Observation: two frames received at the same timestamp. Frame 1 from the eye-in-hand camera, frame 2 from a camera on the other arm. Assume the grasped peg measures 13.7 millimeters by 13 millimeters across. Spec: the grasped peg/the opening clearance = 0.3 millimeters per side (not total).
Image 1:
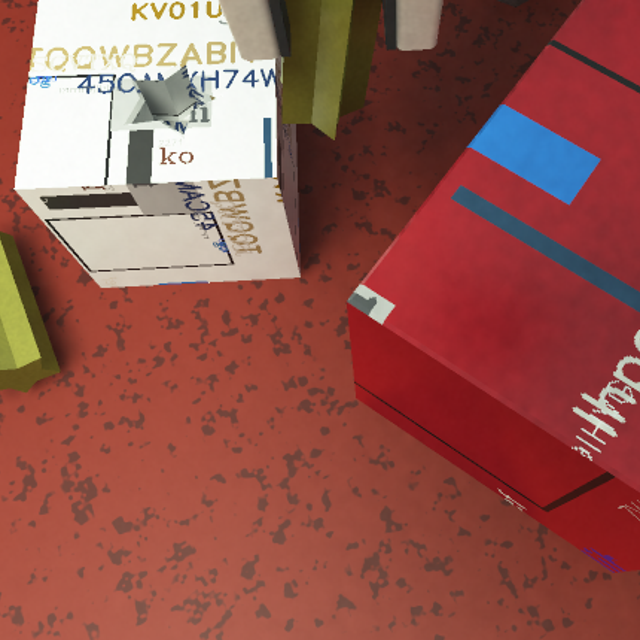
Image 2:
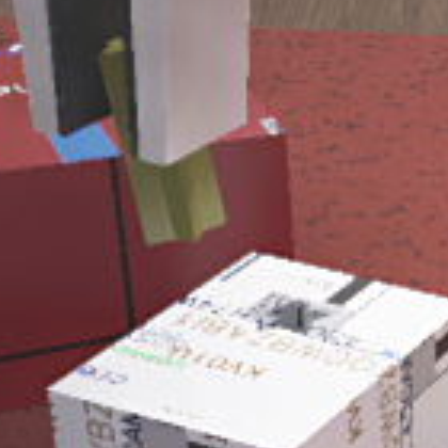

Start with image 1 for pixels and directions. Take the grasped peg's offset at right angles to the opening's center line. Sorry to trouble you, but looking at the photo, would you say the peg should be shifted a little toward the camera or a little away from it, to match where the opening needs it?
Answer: away
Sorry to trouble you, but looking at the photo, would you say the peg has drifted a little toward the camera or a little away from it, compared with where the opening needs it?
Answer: toward
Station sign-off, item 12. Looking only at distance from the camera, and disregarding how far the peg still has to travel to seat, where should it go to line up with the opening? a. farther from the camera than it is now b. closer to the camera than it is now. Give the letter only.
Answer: a
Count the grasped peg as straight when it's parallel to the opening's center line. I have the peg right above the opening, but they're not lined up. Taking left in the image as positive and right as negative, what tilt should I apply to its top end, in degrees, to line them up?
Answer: 8°
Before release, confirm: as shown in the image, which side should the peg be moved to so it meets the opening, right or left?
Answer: Left
